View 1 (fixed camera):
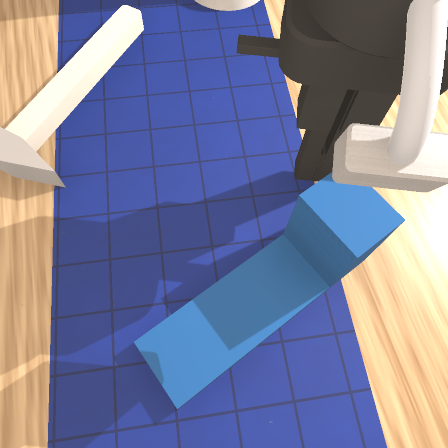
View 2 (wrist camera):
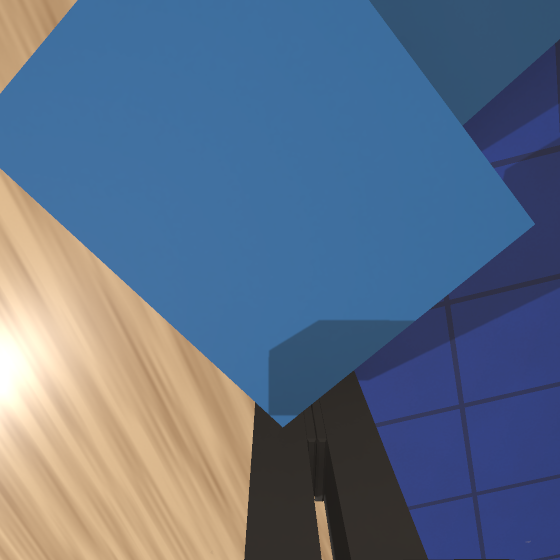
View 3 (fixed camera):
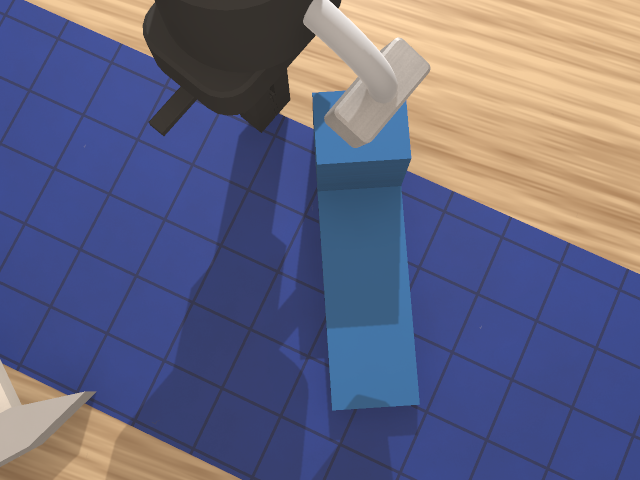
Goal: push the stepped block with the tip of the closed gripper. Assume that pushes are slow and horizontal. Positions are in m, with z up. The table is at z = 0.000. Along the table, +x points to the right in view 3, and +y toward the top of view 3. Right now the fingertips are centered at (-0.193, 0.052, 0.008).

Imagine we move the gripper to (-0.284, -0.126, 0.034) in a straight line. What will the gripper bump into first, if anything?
Nothing
